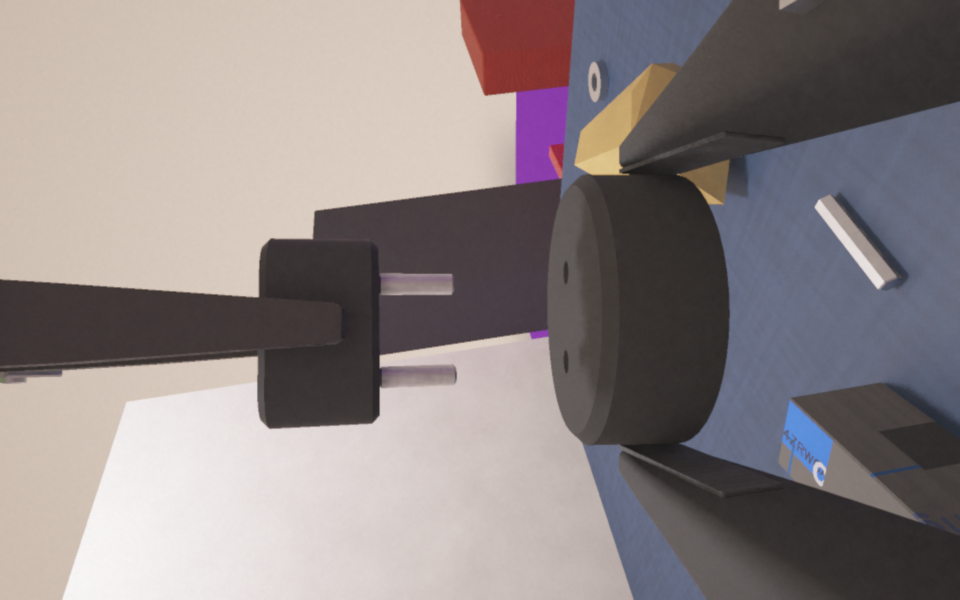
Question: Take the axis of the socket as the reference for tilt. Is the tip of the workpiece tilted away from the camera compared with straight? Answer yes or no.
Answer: yes

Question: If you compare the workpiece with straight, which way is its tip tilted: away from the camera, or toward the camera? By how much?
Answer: Away from the camera, 8 degrees

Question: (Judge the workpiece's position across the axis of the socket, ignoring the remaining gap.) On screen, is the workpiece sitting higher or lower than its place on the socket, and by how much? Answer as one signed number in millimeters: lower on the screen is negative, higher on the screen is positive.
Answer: -2.3 mm

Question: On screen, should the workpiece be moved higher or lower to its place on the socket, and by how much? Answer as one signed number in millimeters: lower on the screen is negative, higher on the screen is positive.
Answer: +2.3 mm
